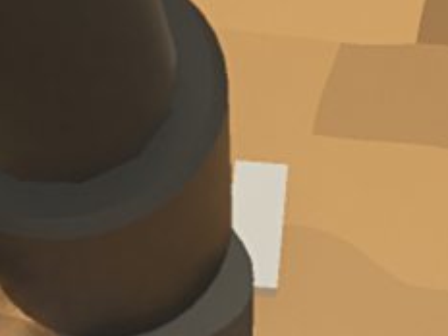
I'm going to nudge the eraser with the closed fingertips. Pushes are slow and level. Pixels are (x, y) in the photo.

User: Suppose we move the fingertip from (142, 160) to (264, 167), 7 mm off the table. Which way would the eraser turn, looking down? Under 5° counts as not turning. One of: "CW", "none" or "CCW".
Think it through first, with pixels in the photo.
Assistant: In the photo, it goes mostly right.
The center of mass is at (255, 228).
The push's line passes above the center of mass.
Pushing right, above the center of mass, turns it clockwise.
Answer: CW
